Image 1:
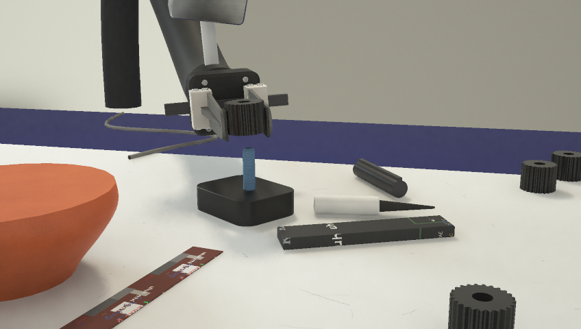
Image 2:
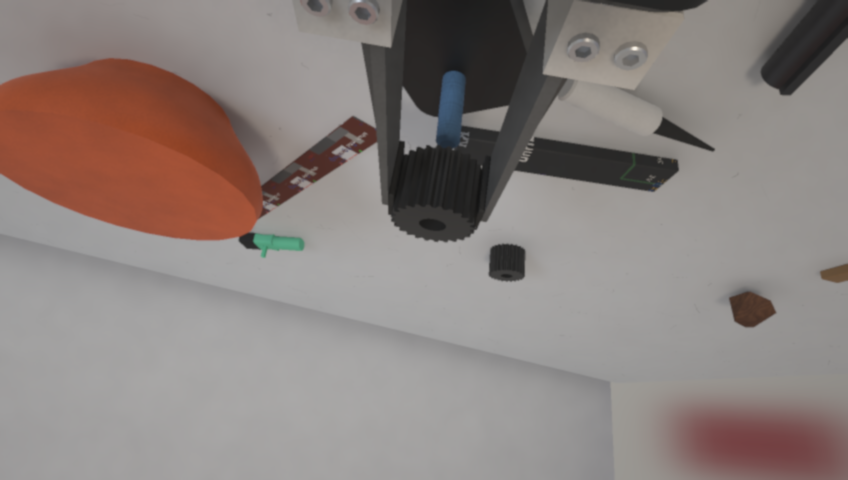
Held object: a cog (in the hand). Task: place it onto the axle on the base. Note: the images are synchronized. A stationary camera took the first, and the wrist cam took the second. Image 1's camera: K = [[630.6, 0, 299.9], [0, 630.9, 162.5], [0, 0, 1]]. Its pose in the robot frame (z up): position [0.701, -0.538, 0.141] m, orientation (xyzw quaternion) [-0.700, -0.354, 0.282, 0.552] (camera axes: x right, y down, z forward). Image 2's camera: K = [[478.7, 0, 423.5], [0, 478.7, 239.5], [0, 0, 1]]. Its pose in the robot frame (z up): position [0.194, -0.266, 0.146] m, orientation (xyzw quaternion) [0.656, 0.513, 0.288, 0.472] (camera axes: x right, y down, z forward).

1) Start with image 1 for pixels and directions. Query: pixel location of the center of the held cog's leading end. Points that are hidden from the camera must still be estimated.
(246, 132)
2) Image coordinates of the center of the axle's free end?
(248, 148)
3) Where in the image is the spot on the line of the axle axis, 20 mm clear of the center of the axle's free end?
(247, 119)
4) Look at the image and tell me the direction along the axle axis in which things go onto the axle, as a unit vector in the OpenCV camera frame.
[0.00, 0.97, 0.23]
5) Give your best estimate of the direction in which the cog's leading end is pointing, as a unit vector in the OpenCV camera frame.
[0.05, 0.97, 0.24]
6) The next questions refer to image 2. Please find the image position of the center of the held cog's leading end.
(441, 168)
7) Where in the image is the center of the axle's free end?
(447, 145)
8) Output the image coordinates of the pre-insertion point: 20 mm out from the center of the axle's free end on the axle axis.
(442, 194)
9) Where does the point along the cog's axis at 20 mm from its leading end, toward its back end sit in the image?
(433, 220)
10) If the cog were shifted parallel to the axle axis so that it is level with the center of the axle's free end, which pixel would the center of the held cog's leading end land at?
(444, 141)
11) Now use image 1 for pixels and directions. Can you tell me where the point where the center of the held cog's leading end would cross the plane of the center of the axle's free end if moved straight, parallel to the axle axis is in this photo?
(246, 147)
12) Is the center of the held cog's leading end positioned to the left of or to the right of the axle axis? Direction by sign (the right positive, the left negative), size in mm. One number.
-1
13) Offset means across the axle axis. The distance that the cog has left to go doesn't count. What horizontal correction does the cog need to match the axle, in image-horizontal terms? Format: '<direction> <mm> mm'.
right 1 mm
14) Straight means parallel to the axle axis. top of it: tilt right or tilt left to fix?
right
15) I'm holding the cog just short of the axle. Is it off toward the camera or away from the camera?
It's off away from the camera.
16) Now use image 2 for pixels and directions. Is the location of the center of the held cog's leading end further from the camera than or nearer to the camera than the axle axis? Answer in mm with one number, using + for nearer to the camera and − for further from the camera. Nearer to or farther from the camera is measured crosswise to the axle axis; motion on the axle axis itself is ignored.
2
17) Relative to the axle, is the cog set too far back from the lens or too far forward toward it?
Too far forward toward the lens, 2 mm.
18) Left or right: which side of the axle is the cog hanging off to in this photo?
left
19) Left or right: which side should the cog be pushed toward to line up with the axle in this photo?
right
